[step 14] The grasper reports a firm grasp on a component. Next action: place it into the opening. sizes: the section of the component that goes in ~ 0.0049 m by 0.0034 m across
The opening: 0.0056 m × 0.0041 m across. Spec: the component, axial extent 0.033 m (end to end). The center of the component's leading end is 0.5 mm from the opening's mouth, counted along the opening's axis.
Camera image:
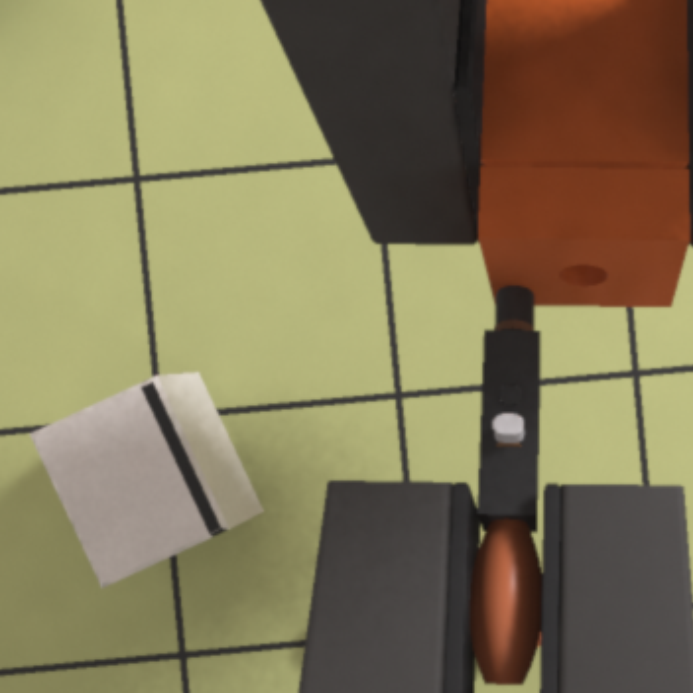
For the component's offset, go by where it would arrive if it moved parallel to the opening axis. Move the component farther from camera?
No

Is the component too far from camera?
Yes

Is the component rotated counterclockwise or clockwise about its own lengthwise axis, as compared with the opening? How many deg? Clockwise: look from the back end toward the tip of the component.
clockwise, 1.8 degrees

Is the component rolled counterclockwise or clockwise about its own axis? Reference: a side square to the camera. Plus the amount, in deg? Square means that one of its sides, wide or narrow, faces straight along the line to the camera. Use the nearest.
counterclockwise, 1.8 degrees

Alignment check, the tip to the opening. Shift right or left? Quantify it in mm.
right, 5.8 mm

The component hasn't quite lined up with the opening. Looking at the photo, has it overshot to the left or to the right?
It has overshot to the left.

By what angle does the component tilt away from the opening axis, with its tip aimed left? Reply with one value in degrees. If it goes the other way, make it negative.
+0.1

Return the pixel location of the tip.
(515, 294)

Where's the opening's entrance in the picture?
(583, 275)

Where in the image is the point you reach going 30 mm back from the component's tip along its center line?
(505, 648)

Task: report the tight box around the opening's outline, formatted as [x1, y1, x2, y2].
[559, 264, 607, 286]

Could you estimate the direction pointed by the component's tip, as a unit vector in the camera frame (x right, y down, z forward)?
[0.01, -0.96, 0.29]

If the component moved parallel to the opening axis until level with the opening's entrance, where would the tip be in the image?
(515, 289)

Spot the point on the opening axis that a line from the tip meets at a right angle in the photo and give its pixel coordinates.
(583, 281)

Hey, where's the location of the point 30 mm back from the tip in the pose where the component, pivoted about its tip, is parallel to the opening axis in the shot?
(505, 648)
